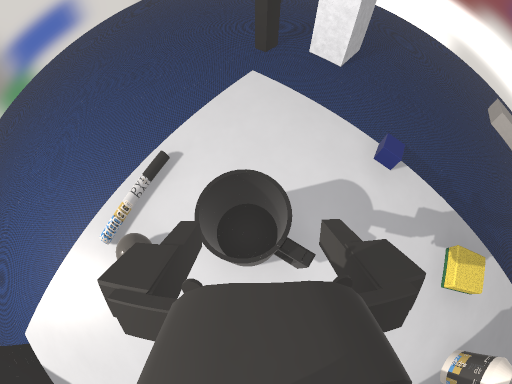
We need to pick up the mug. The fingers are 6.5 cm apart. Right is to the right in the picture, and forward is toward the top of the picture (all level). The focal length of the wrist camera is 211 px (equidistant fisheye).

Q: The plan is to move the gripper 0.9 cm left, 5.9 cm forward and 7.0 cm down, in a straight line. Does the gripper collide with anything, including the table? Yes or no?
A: Yes
